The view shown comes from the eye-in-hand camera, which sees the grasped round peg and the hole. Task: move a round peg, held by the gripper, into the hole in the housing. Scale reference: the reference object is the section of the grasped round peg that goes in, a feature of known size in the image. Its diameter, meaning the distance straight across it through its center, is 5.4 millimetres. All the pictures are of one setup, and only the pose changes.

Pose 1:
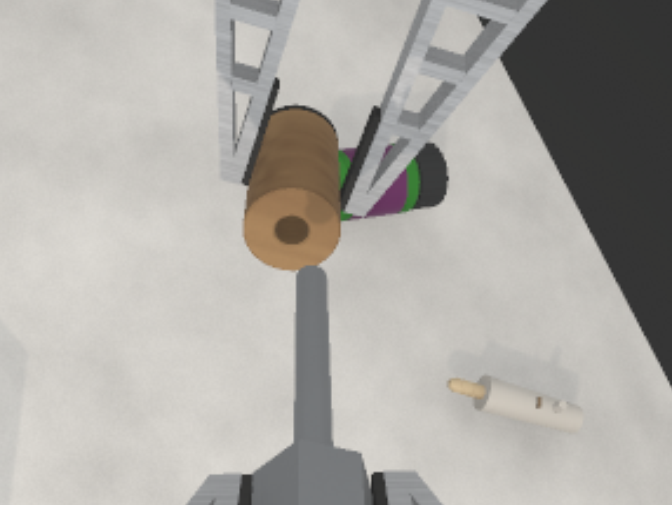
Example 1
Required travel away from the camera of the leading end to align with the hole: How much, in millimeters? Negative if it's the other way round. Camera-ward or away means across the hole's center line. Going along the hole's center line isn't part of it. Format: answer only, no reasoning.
2

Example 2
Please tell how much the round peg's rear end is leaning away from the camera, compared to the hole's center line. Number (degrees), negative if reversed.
-2

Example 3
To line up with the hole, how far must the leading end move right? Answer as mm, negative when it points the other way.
-4
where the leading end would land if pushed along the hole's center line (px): (312, 221)

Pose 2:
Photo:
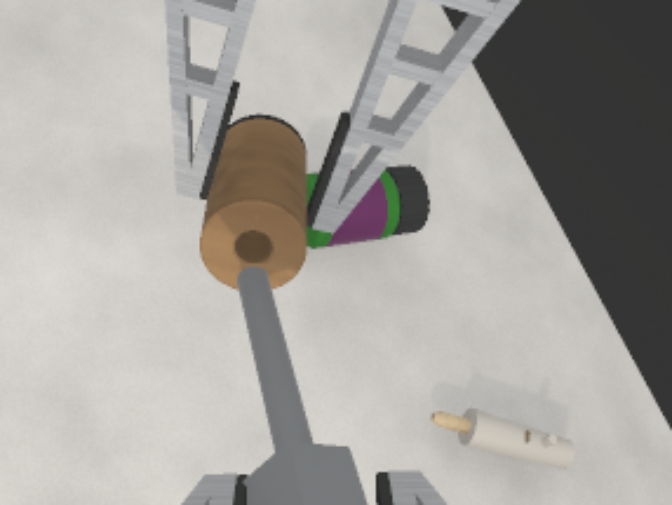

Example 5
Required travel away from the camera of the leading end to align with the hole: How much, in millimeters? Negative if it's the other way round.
-4
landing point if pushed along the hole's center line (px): (252, 267)

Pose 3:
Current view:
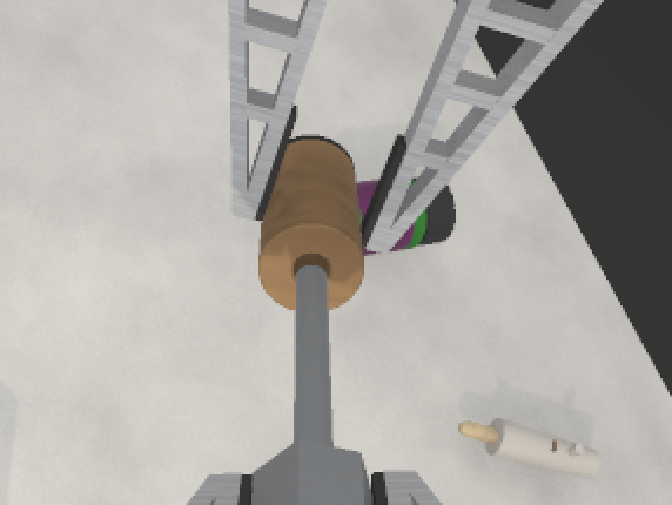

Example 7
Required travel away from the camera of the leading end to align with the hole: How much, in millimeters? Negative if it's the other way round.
0

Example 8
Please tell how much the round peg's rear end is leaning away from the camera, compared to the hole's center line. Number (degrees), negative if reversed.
0

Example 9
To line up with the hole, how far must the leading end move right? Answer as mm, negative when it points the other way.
0
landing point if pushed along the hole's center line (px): (311, 270)

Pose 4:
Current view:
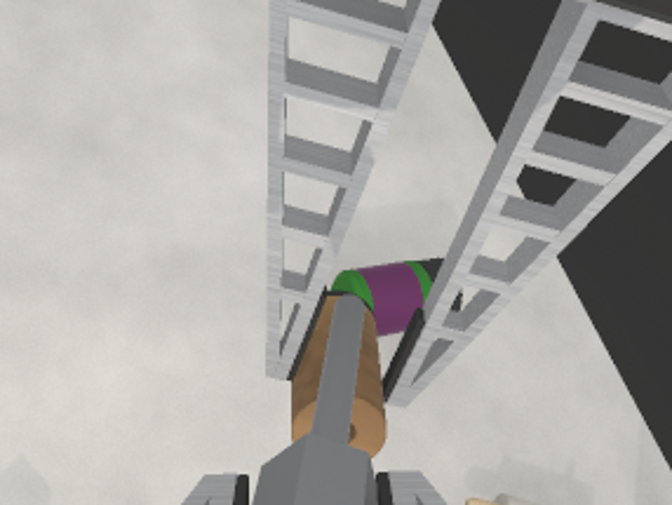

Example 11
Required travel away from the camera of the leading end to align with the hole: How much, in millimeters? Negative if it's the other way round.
32

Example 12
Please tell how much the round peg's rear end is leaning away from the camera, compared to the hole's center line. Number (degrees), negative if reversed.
-7

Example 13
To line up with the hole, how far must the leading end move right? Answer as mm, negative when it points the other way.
-3
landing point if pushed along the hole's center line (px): (349, 297)

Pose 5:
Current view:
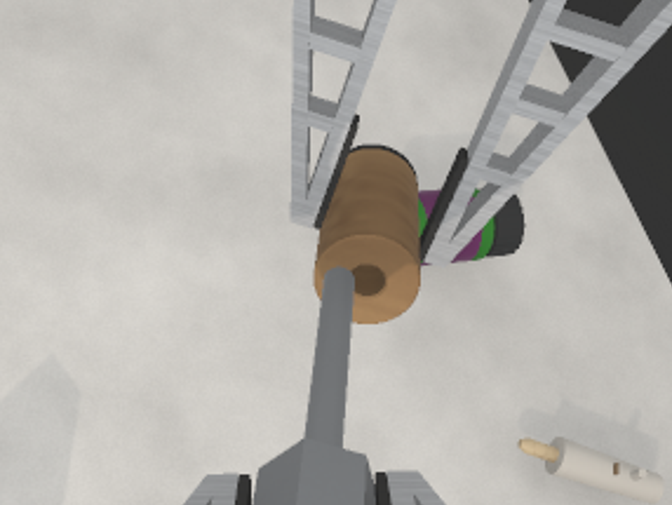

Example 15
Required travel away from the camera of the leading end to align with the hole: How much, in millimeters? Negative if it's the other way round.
0

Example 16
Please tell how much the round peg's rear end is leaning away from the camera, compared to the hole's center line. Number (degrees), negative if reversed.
0

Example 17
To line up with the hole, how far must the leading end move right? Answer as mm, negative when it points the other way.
5
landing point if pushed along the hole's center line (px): (339, 278)

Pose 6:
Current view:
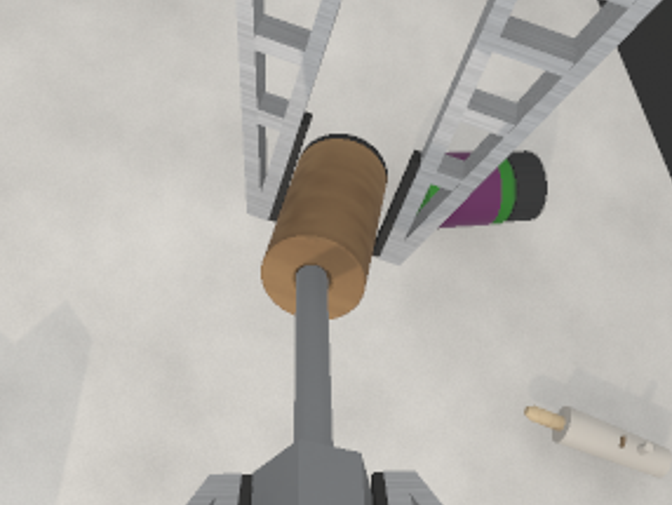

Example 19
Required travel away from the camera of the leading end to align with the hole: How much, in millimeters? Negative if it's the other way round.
1

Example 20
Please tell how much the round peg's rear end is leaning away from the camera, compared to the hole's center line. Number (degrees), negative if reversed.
-7

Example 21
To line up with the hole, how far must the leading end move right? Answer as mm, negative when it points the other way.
0
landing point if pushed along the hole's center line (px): (312, 274)

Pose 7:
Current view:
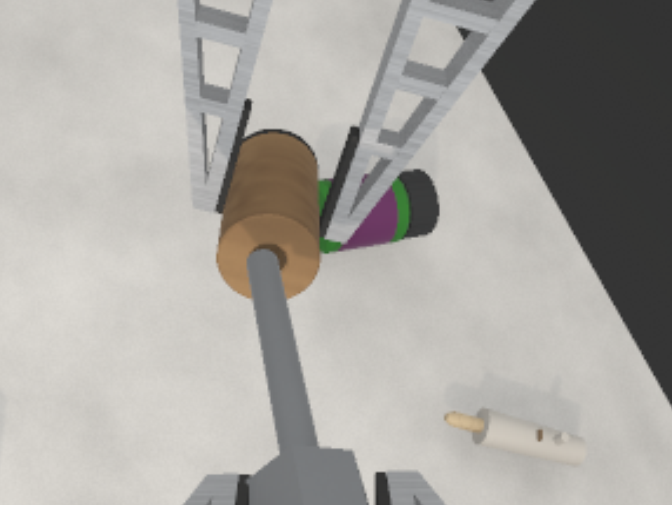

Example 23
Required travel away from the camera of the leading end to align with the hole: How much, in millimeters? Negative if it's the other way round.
5

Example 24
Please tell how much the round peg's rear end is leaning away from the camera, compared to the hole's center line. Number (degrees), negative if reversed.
4

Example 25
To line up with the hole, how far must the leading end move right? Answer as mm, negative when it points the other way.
1
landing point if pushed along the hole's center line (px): (263, 238)

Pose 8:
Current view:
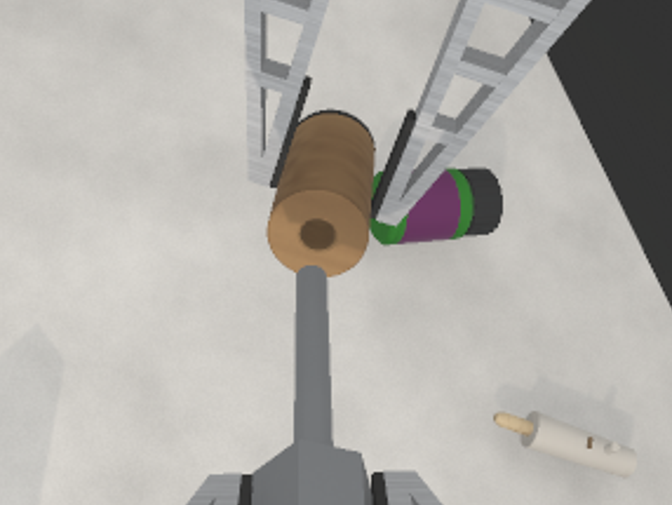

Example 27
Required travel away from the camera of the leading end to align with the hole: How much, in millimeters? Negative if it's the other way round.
-2
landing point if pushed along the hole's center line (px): (316, 244)
